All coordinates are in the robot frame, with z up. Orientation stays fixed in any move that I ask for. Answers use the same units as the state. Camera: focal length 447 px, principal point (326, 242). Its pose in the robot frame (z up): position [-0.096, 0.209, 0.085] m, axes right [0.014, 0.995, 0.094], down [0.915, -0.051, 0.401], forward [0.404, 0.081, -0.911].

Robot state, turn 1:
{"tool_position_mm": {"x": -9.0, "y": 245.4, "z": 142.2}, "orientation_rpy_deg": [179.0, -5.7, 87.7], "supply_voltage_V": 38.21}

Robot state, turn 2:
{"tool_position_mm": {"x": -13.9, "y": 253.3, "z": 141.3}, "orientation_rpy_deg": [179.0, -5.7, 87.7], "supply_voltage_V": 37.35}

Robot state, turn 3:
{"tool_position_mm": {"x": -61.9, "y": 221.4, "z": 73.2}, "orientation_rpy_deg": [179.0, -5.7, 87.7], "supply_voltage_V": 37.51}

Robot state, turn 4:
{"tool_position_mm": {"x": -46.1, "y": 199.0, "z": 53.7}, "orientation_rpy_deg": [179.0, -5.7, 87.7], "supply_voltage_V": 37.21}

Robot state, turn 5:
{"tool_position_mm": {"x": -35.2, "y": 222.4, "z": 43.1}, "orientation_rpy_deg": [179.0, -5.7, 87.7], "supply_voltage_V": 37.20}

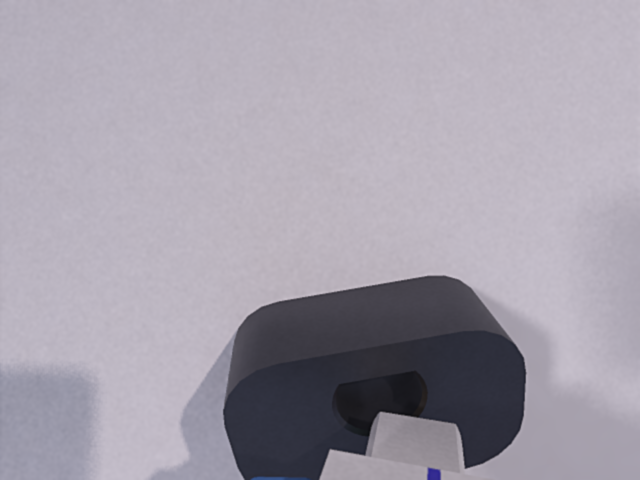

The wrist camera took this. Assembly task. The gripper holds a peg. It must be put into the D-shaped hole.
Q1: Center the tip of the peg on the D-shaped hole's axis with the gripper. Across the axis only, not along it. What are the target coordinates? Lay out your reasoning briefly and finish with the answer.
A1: Now at {"x": -35.2, "y": 222.4, "z": 43.1}
Move by {"x": -3.3, "y": -5.0, "z": 0.0}
x: -35.2 - 3.3 = -38.5
y: 222.4 - 5.0 = 217.4
z: 43.1 + 0.0 = 43.1
Answer: {"x": -38.5, "y": 217.4, "z": 43.1}
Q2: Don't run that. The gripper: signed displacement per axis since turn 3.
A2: {"x": 26.7, "y": 1.0, "z": -30.1}
